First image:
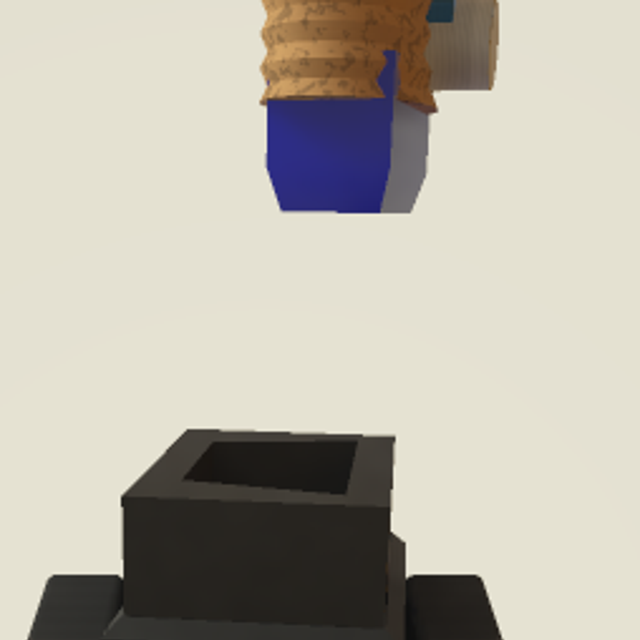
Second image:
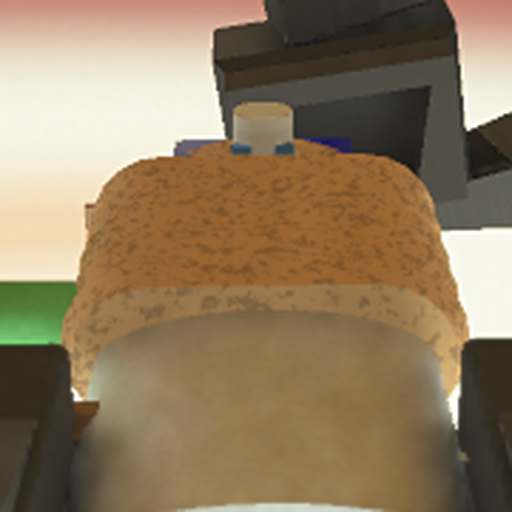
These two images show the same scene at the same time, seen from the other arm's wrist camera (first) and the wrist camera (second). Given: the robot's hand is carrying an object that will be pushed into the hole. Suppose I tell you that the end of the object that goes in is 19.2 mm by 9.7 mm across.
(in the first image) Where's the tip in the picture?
(347, 212)
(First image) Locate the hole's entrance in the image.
(275, 462)
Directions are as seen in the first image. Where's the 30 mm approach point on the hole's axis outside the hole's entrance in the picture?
(283, 31)
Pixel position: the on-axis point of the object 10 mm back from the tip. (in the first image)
(352, 73)
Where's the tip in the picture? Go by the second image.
(263, 173)
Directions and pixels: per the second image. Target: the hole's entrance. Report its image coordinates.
(348, 146)
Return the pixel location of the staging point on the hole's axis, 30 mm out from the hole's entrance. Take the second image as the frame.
(364, 233)
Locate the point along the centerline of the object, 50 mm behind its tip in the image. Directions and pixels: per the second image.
(266, 368)
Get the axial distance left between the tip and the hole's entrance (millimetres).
18 mm
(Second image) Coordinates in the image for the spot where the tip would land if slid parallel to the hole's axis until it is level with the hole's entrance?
(262, 125)
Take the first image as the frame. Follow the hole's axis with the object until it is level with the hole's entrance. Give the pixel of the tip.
(338, 441)
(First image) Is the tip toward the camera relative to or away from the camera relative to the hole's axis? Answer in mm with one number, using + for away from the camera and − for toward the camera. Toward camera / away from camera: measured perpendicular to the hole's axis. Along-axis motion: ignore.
10
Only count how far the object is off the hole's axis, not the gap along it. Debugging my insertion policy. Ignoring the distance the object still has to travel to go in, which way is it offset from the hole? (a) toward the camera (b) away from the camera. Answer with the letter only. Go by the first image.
b
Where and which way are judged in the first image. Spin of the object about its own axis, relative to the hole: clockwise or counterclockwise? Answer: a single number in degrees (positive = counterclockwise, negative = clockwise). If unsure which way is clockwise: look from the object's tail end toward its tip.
-8
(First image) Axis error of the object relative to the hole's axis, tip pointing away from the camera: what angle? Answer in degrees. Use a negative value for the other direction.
0
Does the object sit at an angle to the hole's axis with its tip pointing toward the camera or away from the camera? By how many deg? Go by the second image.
0°
